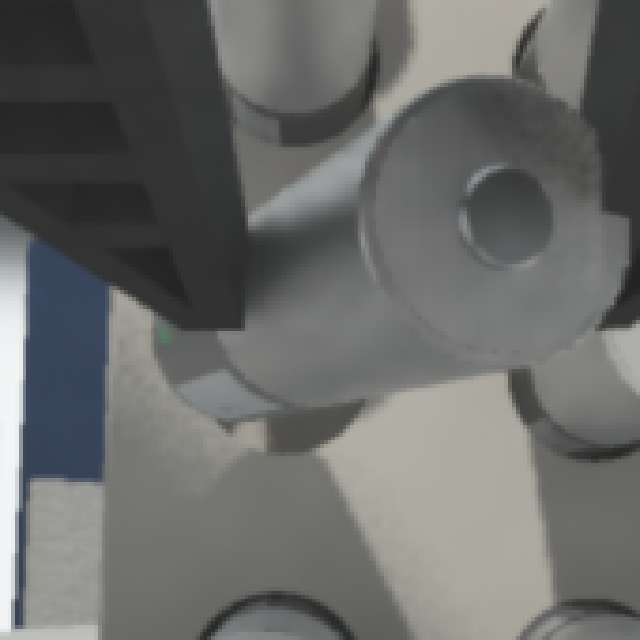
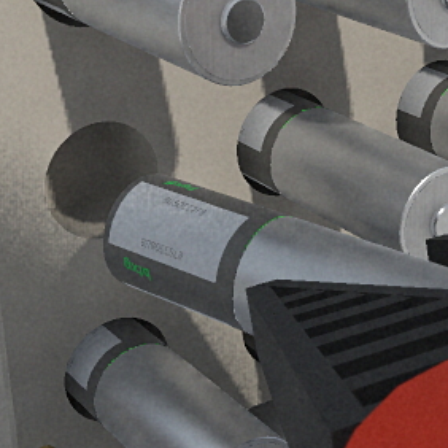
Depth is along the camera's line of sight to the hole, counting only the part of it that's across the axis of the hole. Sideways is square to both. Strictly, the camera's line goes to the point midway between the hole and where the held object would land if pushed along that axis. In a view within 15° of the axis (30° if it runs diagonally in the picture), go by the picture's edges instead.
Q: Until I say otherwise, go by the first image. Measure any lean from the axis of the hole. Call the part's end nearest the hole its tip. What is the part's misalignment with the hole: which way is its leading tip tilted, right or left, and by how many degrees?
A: Left, 17 degrees
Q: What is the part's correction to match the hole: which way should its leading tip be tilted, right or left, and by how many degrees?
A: Right, 17 degrees
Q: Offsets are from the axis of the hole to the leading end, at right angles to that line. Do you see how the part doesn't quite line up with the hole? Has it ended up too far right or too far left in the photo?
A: It's ended up too far left.
